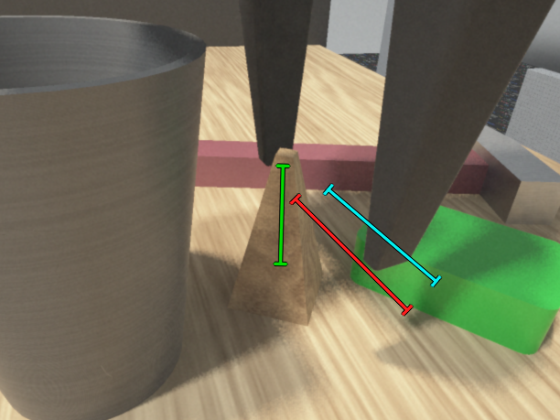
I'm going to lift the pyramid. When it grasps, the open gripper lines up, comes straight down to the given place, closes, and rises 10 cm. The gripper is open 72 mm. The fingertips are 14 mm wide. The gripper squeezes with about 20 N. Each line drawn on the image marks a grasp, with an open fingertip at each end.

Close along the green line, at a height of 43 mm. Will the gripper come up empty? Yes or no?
No
